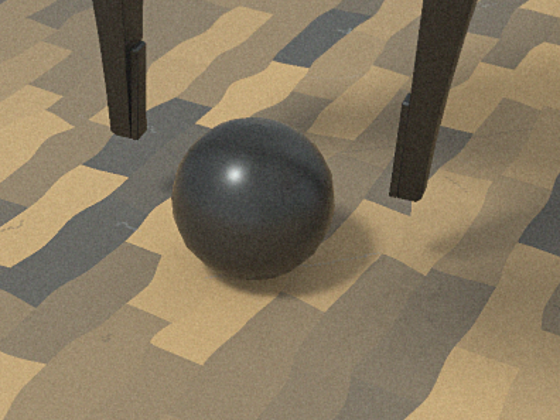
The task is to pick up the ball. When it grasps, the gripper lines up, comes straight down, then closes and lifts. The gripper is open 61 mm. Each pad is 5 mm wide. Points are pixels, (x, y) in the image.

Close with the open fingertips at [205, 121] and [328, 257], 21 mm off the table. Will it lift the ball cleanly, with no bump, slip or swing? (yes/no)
yes
